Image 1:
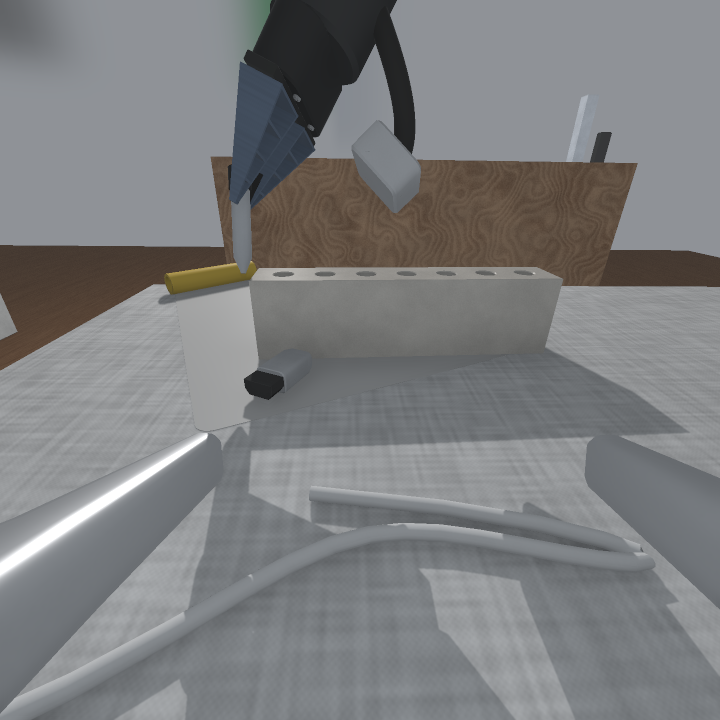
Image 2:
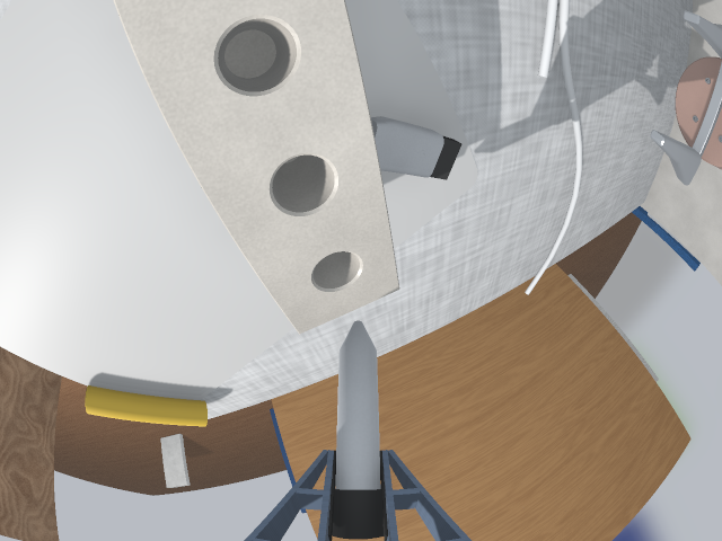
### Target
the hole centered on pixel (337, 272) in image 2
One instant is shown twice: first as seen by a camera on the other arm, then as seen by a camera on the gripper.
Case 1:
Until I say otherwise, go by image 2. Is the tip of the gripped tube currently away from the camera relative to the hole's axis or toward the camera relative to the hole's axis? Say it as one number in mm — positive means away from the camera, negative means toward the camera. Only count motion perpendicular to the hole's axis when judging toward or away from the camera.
27.9
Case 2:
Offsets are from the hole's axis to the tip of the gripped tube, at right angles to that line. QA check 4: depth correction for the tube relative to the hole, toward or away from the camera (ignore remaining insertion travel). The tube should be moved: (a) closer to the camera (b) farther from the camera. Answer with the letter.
a
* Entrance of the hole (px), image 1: (283, 274)
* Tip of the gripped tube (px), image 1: (243, 273)
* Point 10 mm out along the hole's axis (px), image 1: (282, 259)
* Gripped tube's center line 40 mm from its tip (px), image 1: (241, 215)
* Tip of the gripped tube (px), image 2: (358, 323)
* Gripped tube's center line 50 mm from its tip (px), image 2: (358, 467)
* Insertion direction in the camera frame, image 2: [-0.37, -0.65, 0.67]
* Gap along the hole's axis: 0.7 mm
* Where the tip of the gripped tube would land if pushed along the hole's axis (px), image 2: (357, 321)
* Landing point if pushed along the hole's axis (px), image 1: (243, 274)
